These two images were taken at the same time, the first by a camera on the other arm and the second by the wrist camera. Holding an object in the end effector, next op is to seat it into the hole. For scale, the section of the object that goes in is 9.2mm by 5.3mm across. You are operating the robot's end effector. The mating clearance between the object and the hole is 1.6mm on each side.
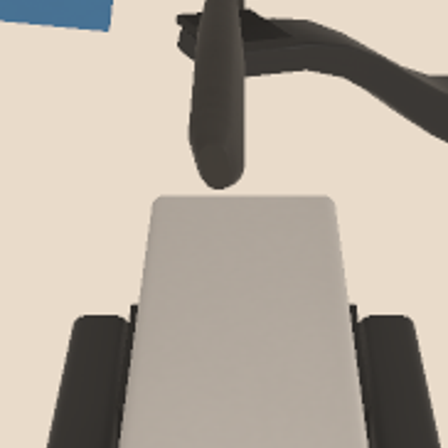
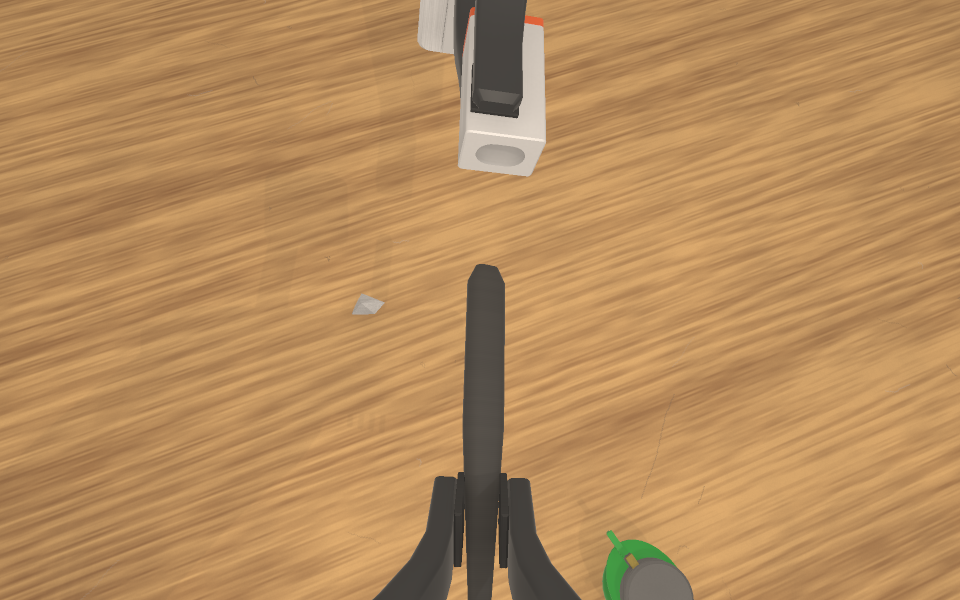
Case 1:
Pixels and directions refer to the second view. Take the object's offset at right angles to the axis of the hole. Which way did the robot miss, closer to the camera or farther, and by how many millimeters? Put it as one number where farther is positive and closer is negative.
+2.6 mm
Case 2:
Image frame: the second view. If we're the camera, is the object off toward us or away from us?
away from us
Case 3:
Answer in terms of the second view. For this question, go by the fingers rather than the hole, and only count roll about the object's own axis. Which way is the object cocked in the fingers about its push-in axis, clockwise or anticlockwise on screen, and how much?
clockwise, 25°
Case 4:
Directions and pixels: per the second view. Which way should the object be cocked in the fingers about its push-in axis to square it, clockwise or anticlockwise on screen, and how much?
anticlockwise, 25°
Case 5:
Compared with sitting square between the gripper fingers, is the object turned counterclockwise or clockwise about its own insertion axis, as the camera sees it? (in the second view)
Clockwise
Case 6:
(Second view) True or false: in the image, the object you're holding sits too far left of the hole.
True
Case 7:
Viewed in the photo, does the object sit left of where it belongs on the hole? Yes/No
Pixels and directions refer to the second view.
Yes
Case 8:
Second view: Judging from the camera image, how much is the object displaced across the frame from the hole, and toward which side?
2.8 mm toward the left
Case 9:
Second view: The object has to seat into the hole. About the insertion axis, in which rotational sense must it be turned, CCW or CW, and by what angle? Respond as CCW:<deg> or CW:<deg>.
CCW:15
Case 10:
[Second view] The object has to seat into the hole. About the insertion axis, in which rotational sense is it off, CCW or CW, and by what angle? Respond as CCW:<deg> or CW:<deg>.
CW:15
